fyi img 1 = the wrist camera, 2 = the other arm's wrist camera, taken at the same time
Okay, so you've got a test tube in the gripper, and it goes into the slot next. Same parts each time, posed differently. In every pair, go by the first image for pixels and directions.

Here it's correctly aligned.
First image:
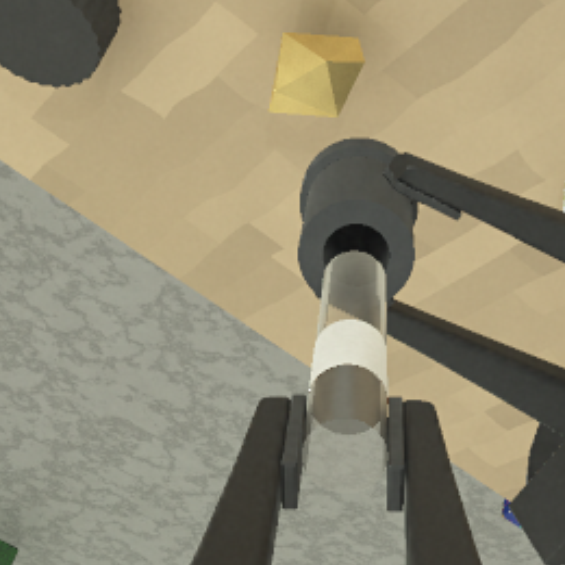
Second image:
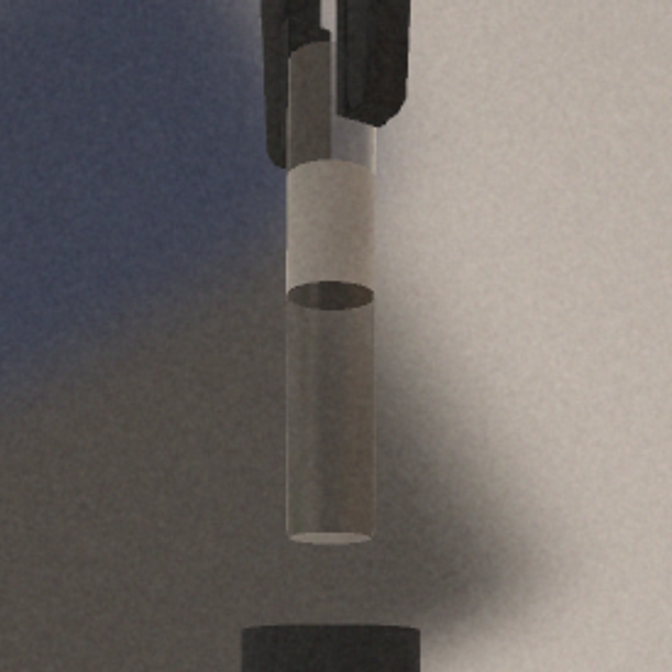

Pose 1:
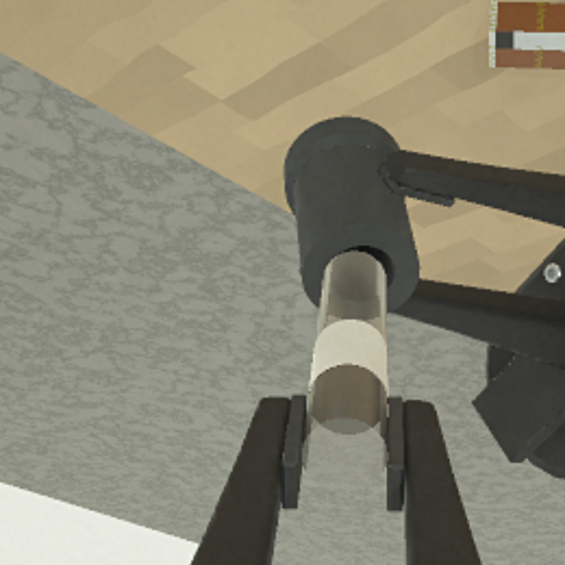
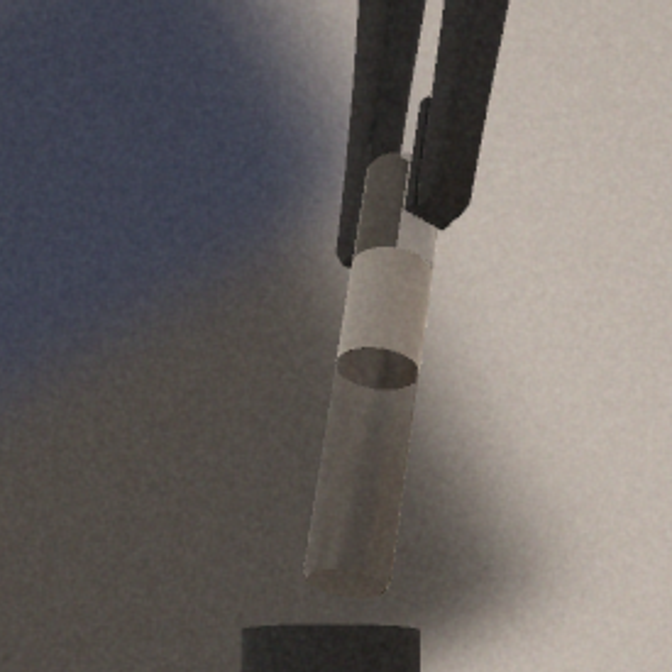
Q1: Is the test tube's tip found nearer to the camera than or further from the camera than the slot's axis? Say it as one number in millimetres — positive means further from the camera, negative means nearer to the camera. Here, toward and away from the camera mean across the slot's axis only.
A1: -3
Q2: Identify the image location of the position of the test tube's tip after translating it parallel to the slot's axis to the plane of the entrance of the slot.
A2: (351, 258)

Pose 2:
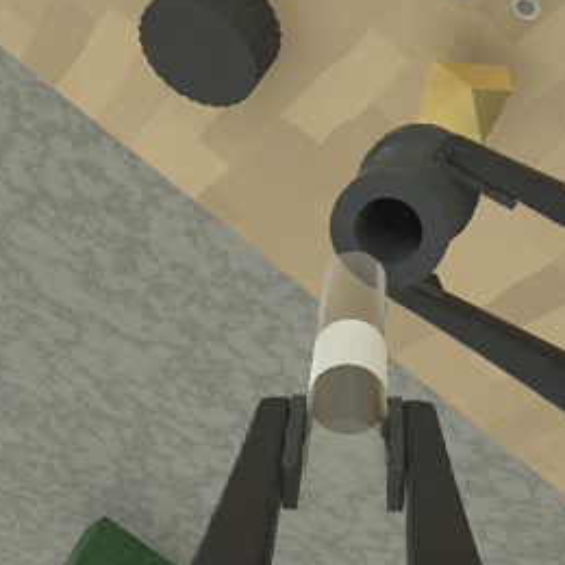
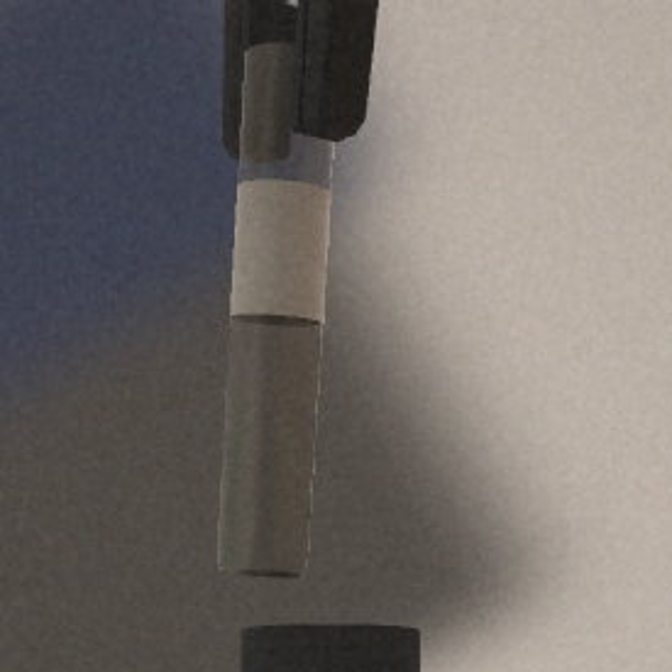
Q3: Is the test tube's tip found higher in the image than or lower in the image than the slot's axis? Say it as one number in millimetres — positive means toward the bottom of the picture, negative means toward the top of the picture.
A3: +6
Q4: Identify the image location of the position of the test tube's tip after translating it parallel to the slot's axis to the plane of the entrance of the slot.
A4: (363, 266)

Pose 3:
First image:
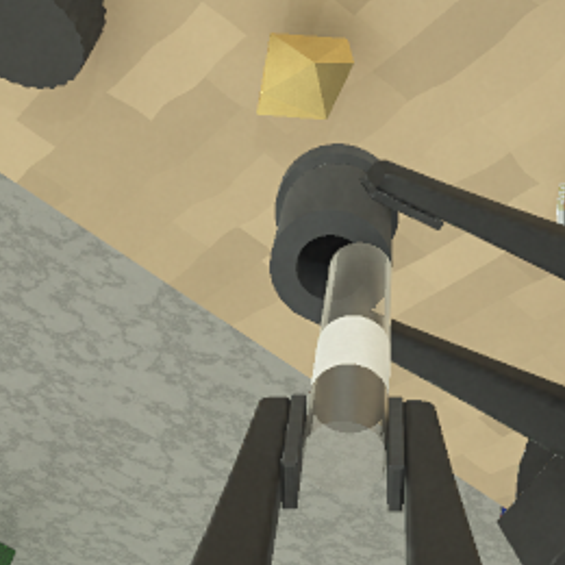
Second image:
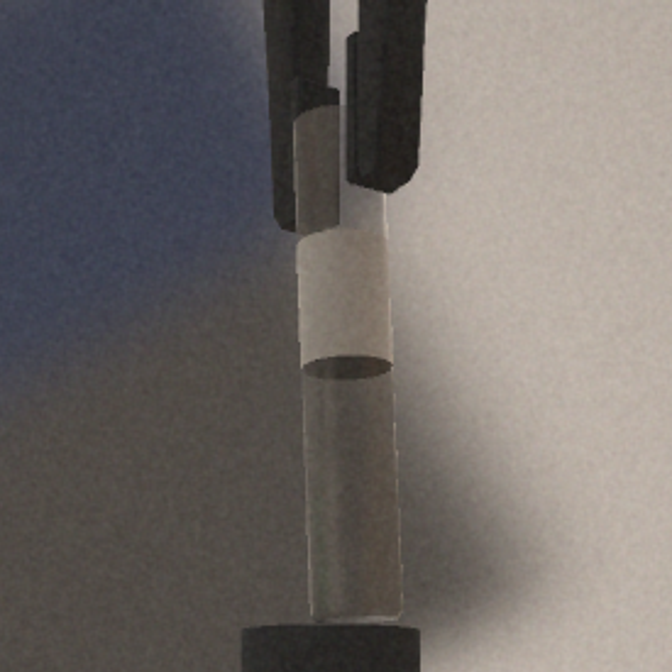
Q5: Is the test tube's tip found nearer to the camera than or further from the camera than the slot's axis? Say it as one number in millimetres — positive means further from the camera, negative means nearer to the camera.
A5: -1
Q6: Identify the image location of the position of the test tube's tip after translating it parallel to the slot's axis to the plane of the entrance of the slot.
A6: (360, 267)

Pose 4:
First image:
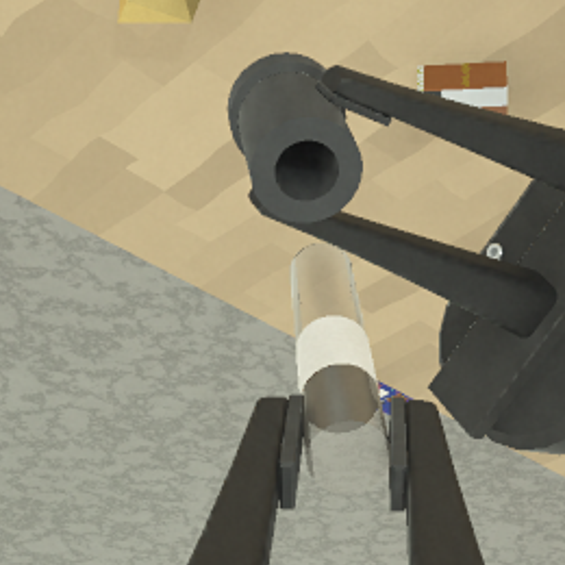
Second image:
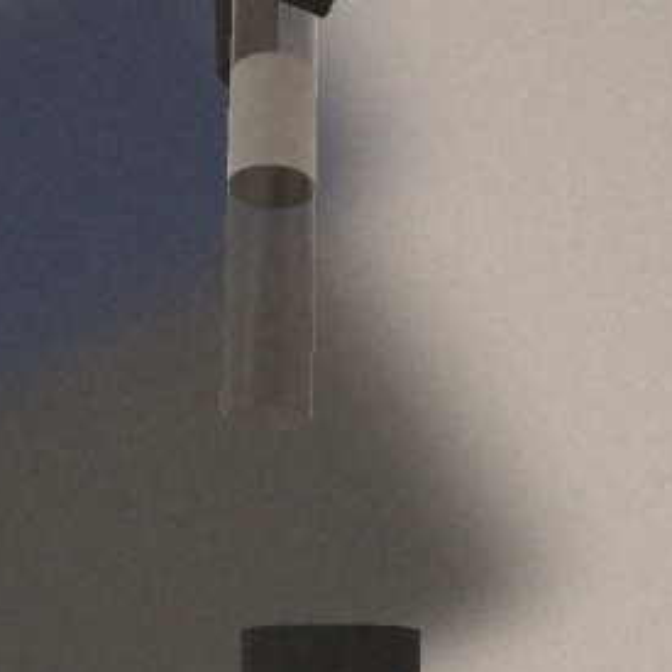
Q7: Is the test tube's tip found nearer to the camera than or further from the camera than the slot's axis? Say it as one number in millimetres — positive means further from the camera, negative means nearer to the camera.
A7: +7
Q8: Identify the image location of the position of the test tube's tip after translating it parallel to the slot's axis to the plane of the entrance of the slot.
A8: (302, 211)
